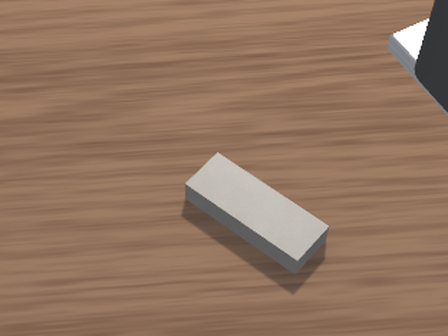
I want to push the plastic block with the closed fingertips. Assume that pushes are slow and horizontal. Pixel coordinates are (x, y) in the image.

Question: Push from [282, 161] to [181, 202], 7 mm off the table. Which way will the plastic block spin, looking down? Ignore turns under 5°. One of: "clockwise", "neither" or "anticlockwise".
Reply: anticlockwise
